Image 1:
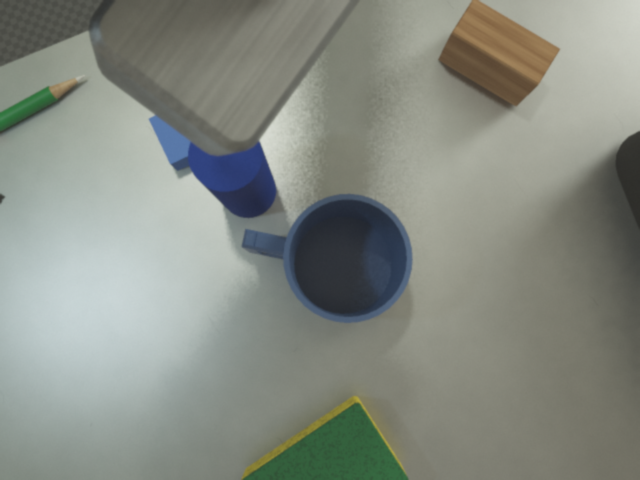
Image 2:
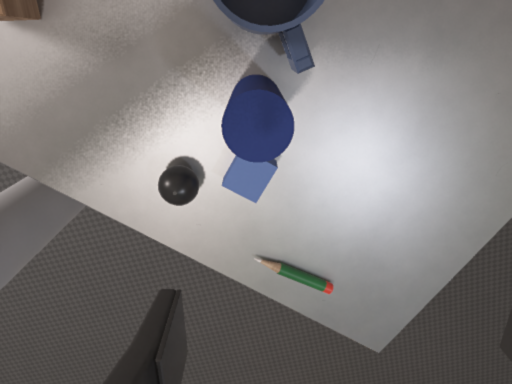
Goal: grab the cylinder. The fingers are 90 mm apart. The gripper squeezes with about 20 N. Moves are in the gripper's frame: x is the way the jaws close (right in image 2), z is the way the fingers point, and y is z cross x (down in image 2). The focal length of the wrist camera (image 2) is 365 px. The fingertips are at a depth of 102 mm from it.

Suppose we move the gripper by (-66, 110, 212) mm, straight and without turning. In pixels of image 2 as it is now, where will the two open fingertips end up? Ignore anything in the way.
(162, 254) and (259, 253)

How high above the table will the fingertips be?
21 mm

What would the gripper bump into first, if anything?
Nothing

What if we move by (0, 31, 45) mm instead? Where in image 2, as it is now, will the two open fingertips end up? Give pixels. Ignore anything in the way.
(209, 304) and (421, 301)

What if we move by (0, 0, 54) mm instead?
(207, 228) and (423, 226)

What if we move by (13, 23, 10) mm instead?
(234, 355) and (510, 351)

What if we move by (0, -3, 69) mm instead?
(210, 206) and (410, 203)
